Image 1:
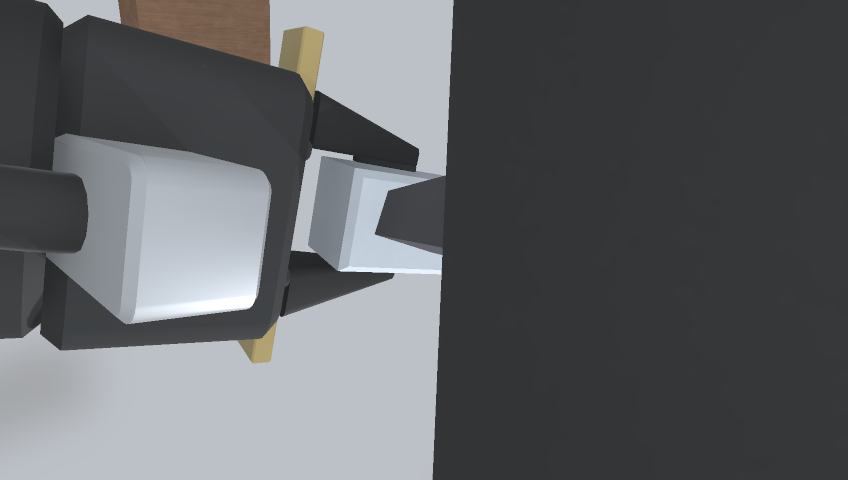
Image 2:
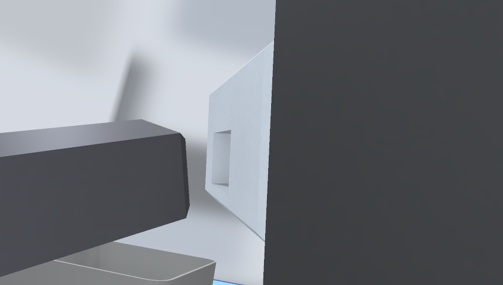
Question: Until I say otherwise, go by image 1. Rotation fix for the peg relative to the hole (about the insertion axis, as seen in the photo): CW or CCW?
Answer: CCW
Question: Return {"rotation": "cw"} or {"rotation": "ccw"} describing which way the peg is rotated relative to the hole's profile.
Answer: {"rotation": "cw"}
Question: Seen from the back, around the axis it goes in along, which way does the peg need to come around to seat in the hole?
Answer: Counterclockwise
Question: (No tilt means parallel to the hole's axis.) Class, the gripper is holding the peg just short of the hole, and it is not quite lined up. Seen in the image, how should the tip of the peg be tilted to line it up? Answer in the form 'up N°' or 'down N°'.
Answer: up 6.0°
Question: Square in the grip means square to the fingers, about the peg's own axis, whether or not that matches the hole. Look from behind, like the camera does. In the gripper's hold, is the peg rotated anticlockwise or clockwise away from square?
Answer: It's rotated clockwise by 15.4 degrees.
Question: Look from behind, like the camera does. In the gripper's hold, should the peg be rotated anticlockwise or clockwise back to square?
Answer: It should be rotated anticlockwise by 15.4 degrees.
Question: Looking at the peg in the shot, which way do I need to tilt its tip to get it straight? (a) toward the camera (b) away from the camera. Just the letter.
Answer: a
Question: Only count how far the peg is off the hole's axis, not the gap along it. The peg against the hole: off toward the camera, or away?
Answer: toward the camera
